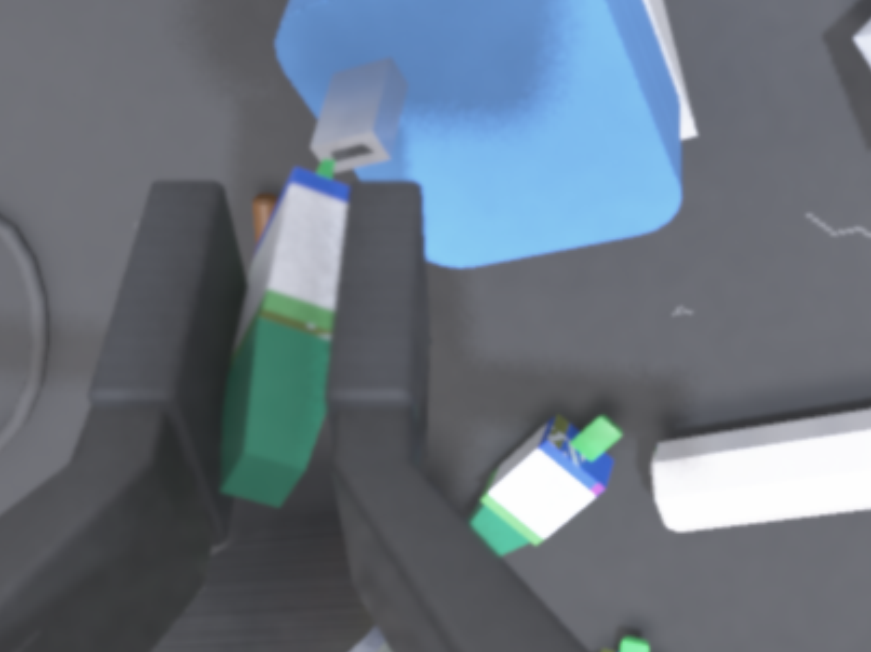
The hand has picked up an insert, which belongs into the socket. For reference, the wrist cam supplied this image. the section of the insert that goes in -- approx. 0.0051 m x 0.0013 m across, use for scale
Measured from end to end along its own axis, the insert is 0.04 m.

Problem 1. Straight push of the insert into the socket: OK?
Not yet. Tilt the insert's tail end 3 degrees left and 7 degrees to the far side, pivoting on its tip. Turn it 40 degrees clockwise, as seen from its tail end. Shift the insert 2.5 mm right and 2.8 mm to the far side. Then push it straight in.
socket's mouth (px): (350, 153)
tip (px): (322, 173)
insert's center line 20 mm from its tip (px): (296, 305)
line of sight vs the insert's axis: 41 degrees
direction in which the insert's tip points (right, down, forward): [0.03, -0.73, 0.69]
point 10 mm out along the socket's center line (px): (333, 215)
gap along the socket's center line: 6.8 mm
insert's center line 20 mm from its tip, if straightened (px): (280, 315)
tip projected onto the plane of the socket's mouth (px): (334, 131)
